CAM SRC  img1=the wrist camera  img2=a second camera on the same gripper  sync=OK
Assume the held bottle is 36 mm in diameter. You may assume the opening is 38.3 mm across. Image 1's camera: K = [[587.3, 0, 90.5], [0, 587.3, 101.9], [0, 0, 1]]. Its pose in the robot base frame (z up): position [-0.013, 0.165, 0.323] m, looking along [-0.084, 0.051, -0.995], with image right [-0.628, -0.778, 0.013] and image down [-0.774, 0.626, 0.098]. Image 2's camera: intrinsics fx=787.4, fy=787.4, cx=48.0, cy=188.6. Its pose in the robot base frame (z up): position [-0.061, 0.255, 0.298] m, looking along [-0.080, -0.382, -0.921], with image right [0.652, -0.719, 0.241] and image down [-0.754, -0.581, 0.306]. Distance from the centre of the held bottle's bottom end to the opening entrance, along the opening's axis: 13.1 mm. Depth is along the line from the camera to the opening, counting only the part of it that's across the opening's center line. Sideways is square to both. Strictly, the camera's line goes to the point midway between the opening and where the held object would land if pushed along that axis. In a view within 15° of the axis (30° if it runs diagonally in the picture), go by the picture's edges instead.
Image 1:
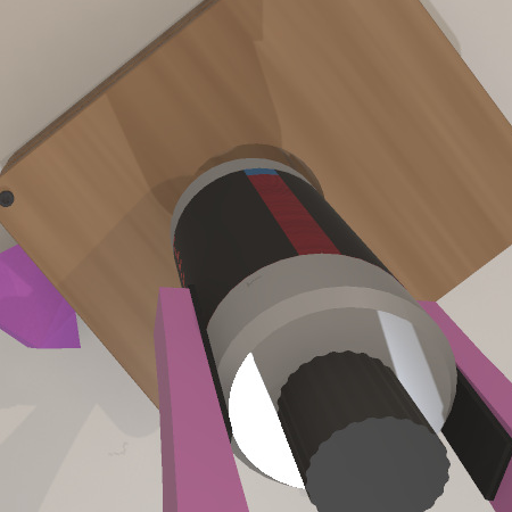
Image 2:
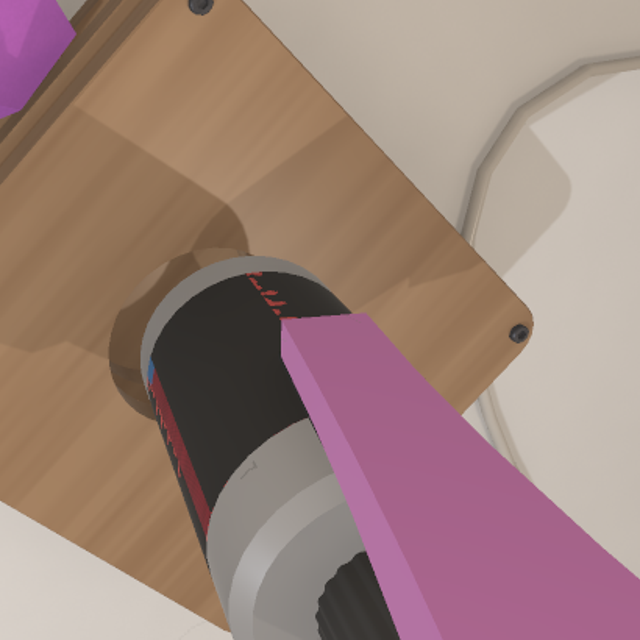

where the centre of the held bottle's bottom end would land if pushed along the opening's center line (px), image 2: (207, 312)
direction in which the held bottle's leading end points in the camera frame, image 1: [0.01, -0.26, 0.97]
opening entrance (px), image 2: (202, 339)
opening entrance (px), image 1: (253, 216)
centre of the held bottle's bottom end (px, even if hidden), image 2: (239, 345)
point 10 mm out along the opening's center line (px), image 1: (264, 228)
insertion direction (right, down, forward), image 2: [-0.24, -0.31, 0.92]
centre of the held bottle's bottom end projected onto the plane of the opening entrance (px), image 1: (231, 211)

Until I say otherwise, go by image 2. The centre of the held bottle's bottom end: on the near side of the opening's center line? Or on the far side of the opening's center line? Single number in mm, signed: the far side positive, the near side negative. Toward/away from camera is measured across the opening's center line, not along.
-4.1

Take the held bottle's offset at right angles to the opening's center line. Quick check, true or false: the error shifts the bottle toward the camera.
True
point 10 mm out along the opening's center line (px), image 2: (226, 366)
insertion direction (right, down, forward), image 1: [-0.01, -0.10, 1.00]
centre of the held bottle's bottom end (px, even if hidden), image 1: (245, 226)

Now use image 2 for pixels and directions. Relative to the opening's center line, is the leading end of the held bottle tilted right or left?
right

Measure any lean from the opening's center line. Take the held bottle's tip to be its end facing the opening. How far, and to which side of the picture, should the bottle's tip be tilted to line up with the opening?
7° to the left
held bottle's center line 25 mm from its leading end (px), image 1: (276, 285)

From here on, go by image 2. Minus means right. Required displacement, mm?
4.2 mm
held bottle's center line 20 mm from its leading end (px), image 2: (280, 412)
